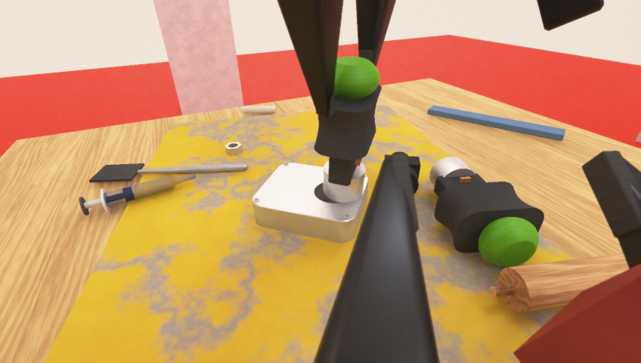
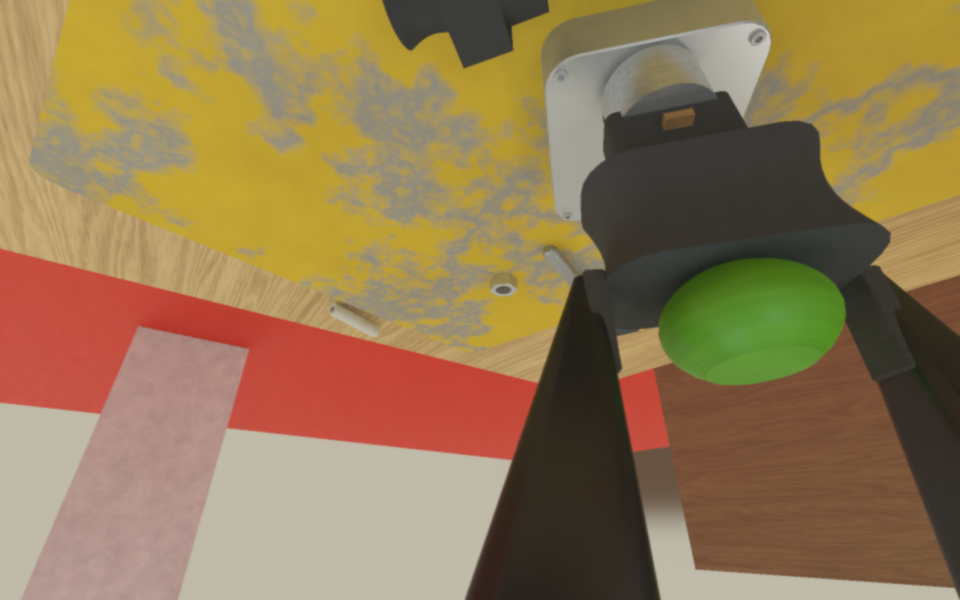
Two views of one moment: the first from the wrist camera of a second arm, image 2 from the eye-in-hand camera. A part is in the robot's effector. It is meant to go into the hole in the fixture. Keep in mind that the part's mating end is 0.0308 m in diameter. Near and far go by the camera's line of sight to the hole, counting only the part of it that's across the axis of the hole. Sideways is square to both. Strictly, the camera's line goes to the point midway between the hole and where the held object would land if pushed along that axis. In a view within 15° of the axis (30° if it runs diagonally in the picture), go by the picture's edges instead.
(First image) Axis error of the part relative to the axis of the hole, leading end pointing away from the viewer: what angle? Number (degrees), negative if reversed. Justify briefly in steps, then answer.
Leading end at (342, 190)
50 mm back along its center line: (347, 132)
If it were straight, that would be at (344, 131)
The difference has a component of 1.4 px toward the viewer
At about 0.58 px/mm, that's 1.4 / 0.58 = 2.4 mm
Its tail end leans asin(2.4 / 50) = 3° that way, so its leading end points away from the viewer
=> 3
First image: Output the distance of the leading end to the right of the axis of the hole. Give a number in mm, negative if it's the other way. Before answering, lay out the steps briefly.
Leading end at (342, 190), hole at (333, 191)
Gap along the axis ≈ 1.0 mm
Pushed straight in, it lands at (342, 191)
Its miss has a component of 9.0 px to the right
Scale that way ≈ 1.28 px/mm
Offset = 9.0 / 1.28 = 7.0 mm
=> 7.0
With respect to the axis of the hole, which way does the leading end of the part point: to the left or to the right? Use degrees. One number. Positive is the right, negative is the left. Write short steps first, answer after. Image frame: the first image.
Leading end at (342, 190)
50 mm back along its center line: (347, 132)
If it were straight, that would be at (344, 131)
The difference has a component of 2.4 px to the right
At about 1.45 px/mm, that's 2.4 / 1.45 = 1.7 mm
Its tail end leans asin(1.7 / 50) = 2° that way, so its leading end points to the left
=> -2
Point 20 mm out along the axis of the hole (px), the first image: (334, 169)
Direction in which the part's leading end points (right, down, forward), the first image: [-0.01, 0.82, 0.57]
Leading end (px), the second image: (648, 90)
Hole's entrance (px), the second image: (649, 105)
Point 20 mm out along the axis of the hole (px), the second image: (661, 146)
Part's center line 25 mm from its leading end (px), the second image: (668, 139)
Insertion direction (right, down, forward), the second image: [0.00, -0.88, 0.48]
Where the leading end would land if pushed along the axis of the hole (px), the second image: (647, 88)
